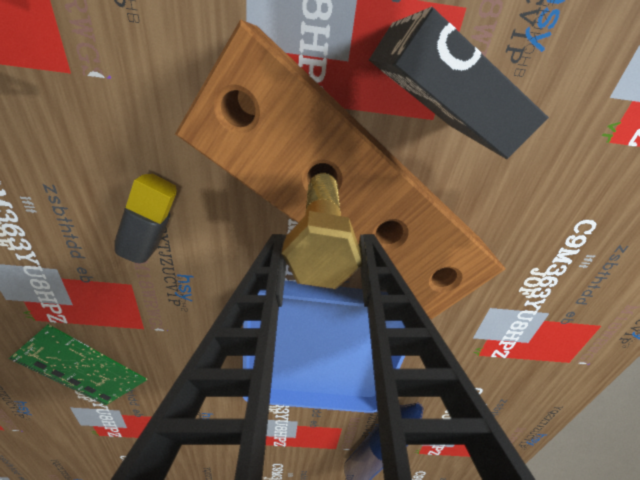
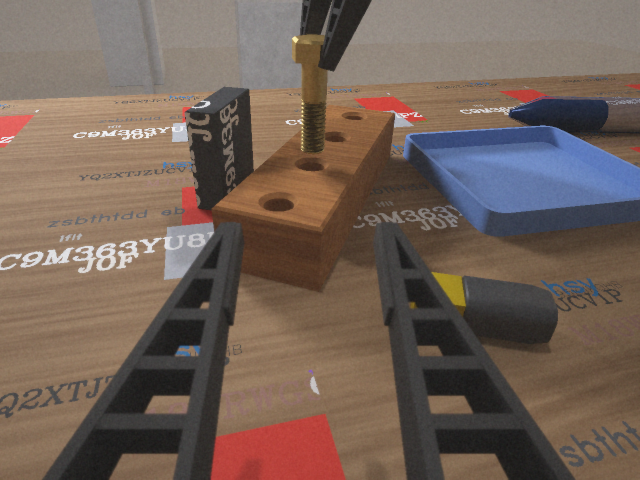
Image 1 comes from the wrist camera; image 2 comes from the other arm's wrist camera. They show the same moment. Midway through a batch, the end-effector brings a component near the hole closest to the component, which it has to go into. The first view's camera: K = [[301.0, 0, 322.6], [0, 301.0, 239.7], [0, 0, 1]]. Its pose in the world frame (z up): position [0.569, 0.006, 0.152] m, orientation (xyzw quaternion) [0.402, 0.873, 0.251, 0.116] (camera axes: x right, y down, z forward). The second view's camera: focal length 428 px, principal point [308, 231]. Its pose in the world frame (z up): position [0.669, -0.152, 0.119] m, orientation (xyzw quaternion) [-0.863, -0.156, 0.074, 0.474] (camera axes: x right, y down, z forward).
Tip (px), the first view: [322, 187]
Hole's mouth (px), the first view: [322, 179]
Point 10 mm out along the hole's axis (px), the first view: [322, 188]
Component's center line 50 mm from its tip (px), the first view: [322, 260]
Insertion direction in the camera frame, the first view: [0.00, -0.53, 0.85]
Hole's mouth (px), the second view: [311, 164]
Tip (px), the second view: [312, 149]
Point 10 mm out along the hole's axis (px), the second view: [312, 145]
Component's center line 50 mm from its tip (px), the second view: [315, 39]
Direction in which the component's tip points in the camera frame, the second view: [-0.02, 0.84, 0.54]
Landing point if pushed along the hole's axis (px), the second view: [312, 163]
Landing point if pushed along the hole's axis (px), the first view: [322, 180]
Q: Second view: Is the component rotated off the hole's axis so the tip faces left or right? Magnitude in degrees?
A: 0 degrees
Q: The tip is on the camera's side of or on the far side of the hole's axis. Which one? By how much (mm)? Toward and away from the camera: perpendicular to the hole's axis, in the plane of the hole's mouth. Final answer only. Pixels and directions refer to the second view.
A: Far side, 0.4 mm
